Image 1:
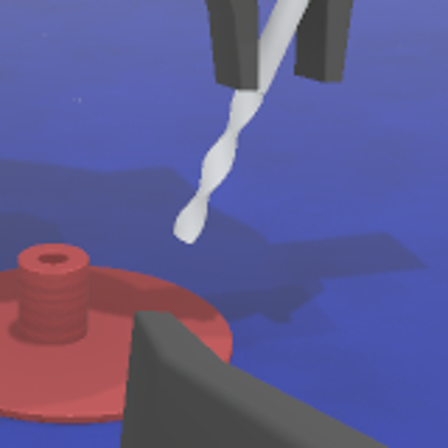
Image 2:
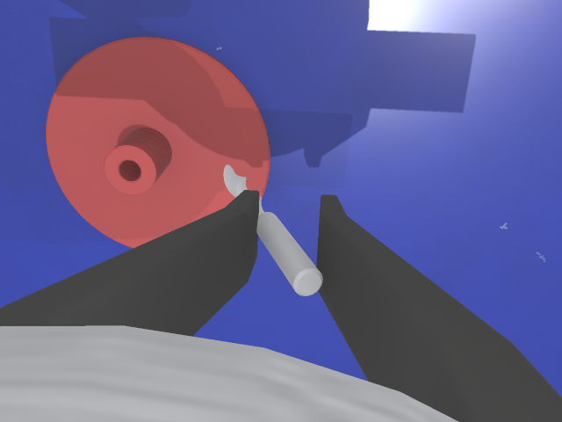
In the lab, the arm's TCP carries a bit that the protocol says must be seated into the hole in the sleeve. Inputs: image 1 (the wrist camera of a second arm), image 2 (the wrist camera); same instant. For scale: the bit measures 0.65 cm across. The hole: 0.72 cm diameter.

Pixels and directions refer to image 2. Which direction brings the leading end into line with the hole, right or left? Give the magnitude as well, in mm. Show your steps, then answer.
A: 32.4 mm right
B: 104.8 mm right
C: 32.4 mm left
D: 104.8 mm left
Leading end at (229, 173), hole at (129, 171)
Gap along the axis ≈ 0.8 mm
Pushed straight in, it lands at (230, 172)
Its miss has a component of 101.1 px right
Scale that way ≈ 3.12 px/mm
Offset = 101.1 / 3.12 = 32.4 mm
Final answer: C

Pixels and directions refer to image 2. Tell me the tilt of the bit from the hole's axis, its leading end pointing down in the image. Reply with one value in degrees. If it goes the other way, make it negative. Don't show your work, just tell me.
1
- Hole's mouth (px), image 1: (53, 257)
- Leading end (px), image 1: (182, 238)
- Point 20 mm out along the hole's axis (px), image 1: (53, 179)
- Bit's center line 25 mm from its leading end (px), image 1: (226, 143)
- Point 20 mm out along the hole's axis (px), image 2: (106, 195)
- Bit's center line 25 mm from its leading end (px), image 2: (251, 203)
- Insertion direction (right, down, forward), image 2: [0.08, -0.41, 0.91]
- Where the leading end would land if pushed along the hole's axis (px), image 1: (182, 241)

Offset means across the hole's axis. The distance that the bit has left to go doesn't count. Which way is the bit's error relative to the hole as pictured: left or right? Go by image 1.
Right

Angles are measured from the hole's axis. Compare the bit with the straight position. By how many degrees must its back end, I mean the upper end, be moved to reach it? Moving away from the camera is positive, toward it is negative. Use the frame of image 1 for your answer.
-9°

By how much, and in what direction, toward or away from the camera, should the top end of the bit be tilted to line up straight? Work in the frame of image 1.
9° toward the camera
